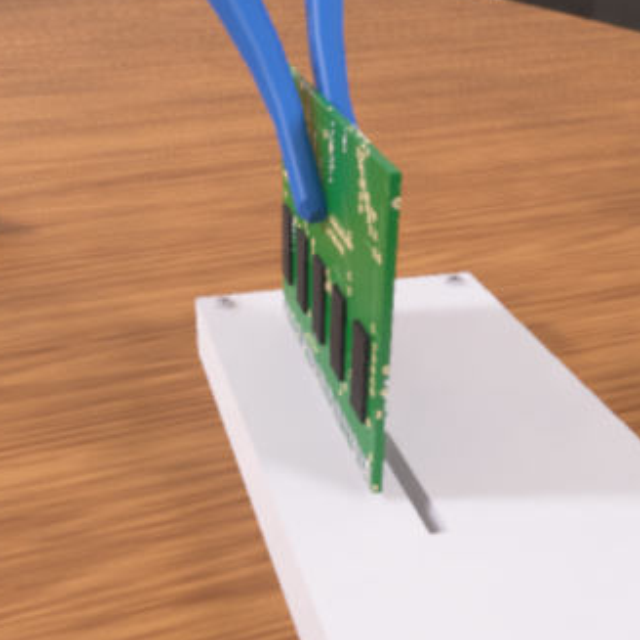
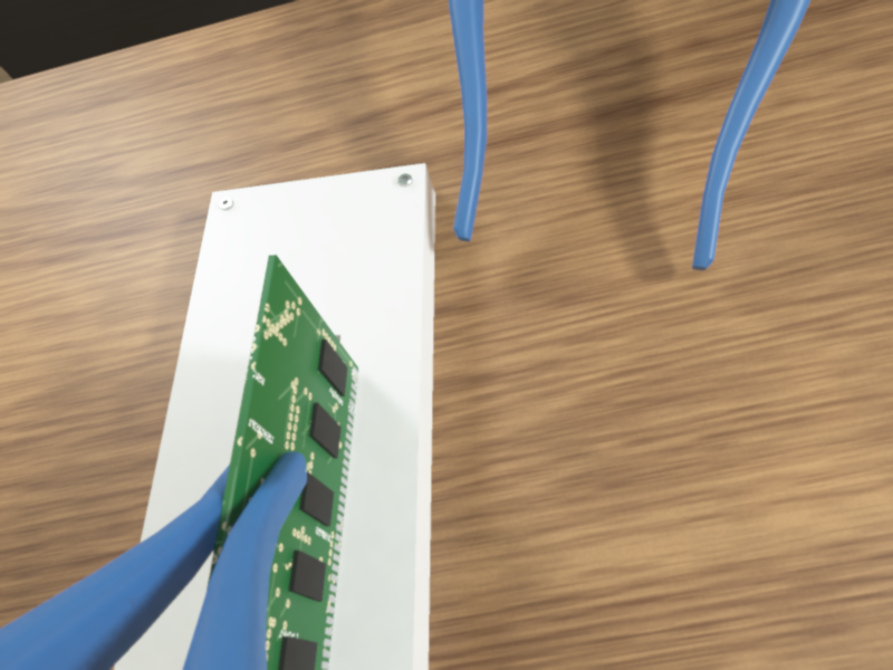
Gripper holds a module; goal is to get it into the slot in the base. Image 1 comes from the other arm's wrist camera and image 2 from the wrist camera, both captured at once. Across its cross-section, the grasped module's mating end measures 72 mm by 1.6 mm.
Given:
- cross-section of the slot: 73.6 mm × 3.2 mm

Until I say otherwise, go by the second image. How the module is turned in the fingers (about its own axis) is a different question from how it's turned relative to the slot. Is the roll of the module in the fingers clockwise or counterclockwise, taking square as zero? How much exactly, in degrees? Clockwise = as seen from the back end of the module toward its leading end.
2° clockwise

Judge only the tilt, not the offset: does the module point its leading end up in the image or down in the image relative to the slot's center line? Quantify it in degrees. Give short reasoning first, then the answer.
Leading end at (340, 520)
30 mm back along its center line: (284, 481)
If it were straight, that would be at (284, 481)
The difference has a component of 0.0 px down in the image
At about 5.59 px/mm, that's 0.0 / 5.59 = 0.0 mm
Its back end leans asin(0.0 / 30) = 0° that way
=> 0°

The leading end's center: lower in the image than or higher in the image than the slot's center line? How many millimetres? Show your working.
Leading end at (340, 520), slot at (321, 480)
Gap along the axis ≈ 1.2 mm
Pushed straight in, it lands at (342, 522)
Its miss has a component of 43.3 px down in the image
Scale that way ≈ 4.55 px/mm
Offset = 43.3 / 4.55 = 9.5 mm
=> 9.5 mm lower

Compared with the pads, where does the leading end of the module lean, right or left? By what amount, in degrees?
7° right

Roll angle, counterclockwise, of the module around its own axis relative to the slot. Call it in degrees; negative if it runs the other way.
-2

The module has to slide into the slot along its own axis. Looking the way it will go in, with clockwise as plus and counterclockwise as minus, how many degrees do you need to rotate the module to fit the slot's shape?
-2°
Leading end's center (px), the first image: (324, 387)
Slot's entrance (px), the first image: (367, 414)
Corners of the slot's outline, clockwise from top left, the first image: (309, 330), (324, 329), (450, 531), (429, 534)
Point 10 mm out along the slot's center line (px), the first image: (370, 362)
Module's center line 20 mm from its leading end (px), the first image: (326, 282)
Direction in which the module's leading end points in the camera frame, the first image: [0.01, 0.81, 0.58]
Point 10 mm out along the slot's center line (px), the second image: (305, 466)
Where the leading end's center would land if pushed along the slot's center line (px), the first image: (324, 393)
